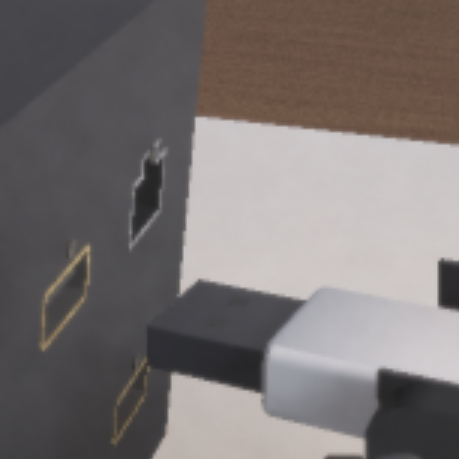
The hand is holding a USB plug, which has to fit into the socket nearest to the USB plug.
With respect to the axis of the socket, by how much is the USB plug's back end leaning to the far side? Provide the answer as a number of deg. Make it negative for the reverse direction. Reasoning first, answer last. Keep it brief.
If it were straight, the USB plug would be seen about 78° from end-on
It's seen about 69° from end-on
Its back end leans 78 - 69 = 9° to the near side, so its tip points to the far side
Answer: -9
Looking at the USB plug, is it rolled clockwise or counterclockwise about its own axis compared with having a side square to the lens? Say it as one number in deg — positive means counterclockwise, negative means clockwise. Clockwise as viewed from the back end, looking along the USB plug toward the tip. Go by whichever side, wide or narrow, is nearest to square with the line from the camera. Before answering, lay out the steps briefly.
Across its tip, its midline runs from (172, 342) to (172, 300)
Square to the camera, that would run from (167, 344) to (177, 298)
So it's rolled about 28° counterclockwise
Answer: 28
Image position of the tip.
(172, 321)
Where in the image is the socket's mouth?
(65, 296)
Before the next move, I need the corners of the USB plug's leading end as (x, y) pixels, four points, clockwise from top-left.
(145, 324), (197, 277), (196, 318), (145, 367)
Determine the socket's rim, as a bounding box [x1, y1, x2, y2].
[42, 249, 87, 346]
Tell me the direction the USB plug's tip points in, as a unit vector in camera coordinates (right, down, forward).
[-0.84, -0.16, 0.53]
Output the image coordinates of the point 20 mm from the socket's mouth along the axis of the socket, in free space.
(266, 338)
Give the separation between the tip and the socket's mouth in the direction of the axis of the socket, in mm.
10.9
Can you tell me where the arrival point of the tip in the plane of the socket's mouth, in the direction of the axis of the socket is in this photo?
(65, 298)
